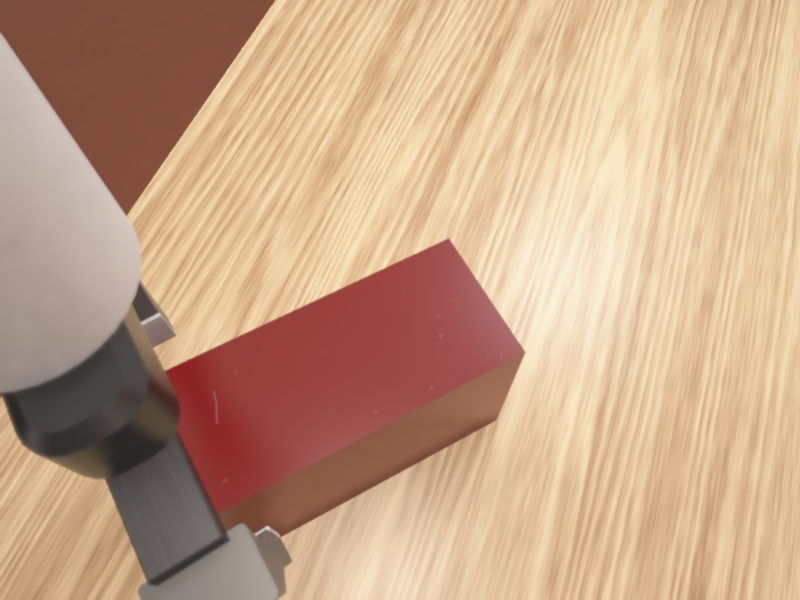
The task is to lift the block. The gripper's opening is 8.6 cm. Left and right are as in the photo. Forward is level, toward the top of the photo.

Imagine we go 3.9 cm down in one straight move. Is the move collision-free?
Yes.
